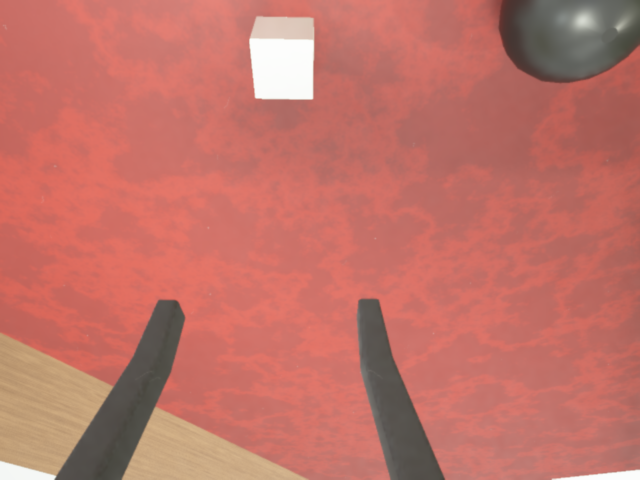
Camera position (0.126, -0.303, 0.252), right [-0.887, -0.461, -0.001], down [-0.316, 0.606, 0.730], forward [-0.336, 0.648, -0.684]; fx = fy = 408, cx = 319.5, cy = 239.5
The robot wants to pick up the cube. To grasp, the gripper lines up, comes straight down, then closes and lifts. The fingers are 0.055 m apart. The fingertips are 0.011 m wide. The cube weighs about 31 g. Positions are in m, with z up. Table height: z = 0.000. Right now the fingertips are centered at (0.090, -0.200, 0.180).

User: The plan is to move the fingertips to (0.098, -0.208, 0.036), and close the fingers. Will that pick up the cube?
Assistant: No.

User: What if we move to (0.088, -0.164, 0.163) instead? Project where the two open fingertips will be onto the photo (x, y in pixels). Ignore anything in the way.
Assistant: (175, 317) and (311, 317)
